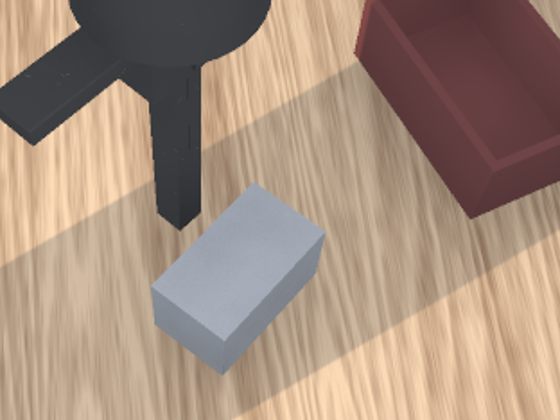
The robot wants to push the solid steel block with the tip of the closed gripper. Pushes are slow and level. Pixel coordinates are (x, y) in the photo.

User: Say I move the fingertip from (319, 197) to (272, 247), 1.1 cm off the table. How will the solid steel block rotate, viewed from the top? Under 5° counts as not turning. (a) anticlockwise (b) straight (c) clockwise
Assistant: b
